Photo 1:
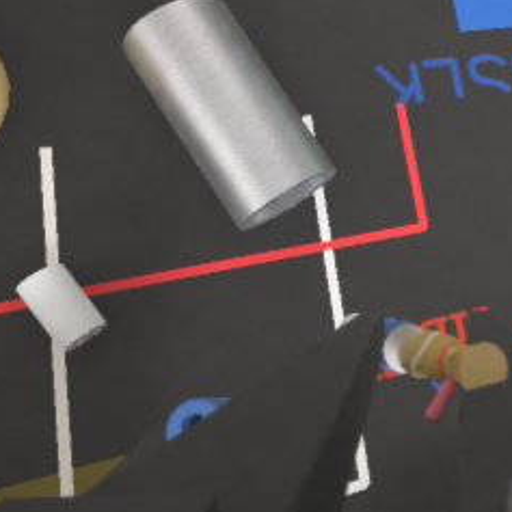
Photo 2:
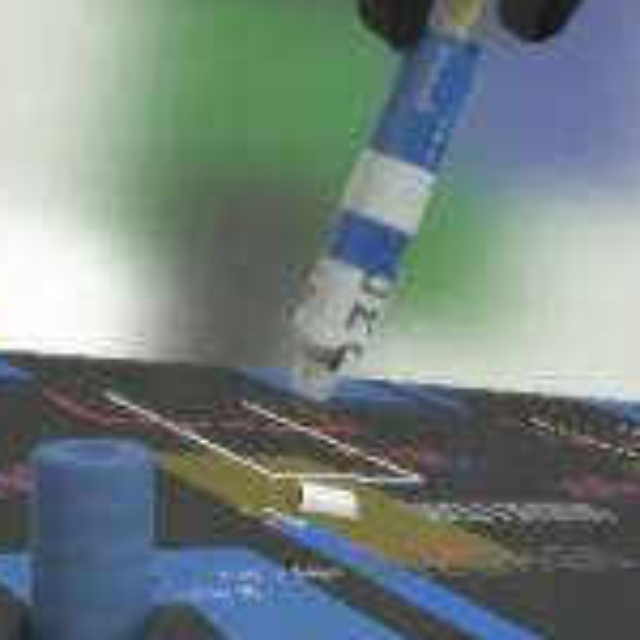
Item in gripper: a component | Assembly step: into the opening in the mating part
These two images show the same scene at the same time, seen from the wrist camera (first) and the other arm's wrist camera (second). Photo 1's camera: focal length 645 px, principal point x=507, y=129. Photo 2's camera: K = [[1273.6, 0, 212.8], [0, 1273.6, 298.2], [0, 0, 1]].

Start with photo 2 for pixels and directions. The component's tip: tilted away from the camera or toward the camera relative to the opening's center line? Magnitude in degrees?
away, 1 deg
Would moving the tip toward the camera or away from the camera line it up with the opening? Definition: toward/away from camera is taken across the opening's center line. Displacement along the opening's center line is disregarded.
toward
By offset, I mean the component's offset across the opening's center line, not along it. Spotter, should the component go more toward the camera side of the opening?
Yes
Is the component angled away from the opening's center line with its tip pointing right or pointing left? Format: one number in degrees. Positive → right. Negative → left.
-20
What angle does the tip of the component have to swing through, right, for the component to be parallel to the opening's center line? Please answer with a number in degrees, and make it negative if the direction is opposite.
20
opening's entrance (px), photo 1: x=193, y=425
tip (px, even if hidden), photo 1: x=349, y=332
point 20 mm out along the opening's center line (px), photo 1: x=159, y=430
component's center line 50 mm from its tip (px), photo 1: x=427, y=353
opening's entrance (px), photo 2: x=93, y=449
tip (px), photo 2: x=307, y=393
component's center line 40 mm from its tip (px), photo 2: x=449, y=40
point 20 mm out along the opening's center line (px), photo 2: x=96, y=213
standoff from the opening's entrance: 0.9 mm
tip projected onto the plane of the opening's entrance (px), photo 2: x=307, y=401
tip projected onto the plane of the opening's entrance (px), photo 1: x=349, y=332
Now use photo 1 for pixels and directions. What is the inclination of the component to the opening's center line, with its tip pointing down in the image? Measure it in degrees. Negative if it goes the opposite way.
-8
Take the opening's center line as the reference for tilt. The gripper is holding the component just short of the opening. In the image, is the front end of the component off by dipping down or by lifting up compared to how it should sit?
up
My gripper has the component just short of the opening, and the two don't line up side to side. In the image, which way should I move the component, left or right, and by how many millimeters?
Left, 29.4 mm
